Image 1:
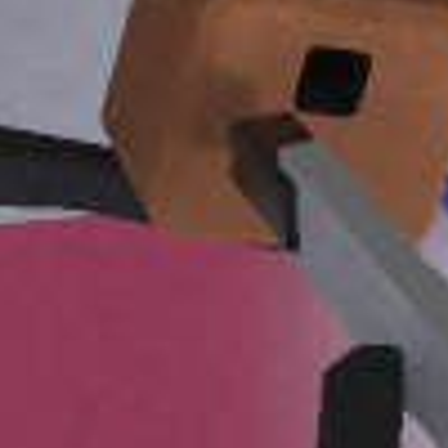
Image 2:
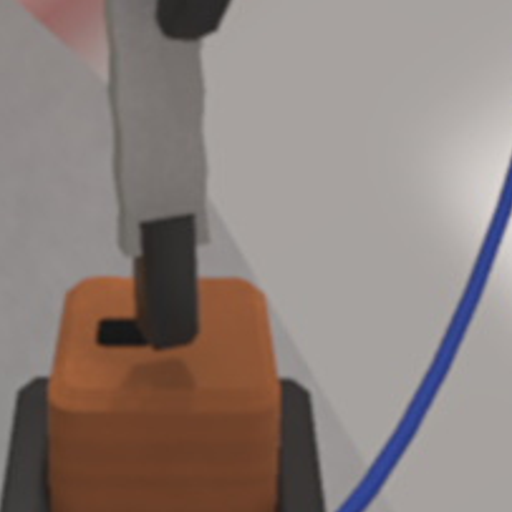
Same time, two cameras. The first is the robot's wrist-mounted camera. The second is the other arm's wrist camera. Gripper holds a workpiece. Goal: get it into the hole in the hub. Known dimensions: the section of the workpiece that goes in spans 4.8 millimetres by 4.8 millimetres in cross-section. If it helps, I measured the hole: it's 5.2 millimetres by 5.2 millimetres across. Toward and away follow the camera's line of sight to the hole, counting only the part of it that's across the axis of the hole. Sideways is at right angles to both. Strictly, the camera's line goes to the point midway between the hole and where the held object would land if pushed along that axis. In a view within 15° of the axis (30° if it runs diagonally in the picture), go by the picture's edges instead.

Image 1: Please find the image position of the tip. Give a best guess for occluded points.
(258, 141)
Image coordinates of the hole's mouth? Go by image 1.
(332, 82)
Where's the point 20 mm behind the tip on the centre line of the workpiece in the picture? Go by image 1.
(365, 271)
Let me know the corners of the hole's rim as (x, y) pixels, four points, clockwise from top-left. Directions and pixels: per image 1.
(309, 44), (375, 53), (355, 119), (289, 111)
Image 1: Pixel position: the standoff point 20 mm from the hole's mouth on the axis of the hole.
(435, 214)
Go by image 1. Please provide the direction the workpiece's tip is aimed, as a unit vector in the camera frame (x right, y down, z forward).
[-0.42, -0.26, 0.87]
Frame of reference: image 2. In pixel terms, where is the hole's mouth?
(124, 332)
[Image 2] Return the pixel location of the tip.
(168, 338)
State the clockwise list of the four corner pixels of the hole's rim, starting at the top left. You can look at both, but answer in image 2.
(97, 317), (153, 317), (152, 347), (94, 347)
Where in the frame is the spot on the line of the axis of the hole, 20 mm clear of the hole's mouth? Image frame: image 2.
(124, 129)
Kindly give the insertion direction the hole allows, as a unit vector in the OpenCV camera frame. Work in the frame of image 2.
[-0.01, 0.95, 0.30]
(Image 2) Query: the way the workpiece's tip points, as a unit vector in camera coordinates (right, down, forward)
[0.04, 0.96, 0.28]
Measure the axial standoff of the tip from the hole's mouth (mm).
2.7
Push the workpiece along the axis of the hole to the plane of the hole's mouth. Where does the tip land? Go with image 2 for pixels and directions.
(167, 364)
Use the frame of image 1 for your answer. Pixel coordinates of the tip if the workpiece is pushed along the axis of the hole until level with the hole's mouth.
(247, 124)
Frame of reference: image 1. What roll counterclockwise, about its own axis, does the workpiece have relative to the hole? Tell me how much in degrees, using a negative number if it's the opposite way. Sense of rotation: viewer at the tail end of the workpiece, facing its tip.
17
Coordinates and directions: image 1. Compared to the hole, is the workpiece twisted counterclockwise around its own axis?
Yes
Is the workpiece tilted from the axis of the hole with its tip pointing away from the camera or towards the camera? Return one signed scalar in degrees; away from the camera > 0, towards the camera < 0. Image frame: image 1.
1
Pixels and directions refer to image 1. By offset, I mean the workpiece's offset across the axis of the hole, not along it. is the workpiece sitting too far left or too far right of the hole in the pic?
too far left
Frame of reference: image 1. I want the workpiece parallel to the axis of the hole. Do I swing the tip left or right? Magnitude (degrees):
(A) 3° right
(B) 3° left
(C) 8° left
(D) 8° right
A
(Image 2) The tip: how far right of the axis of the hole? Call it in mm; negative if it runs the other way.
3.9
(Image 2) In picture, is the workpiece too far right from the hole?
Yes
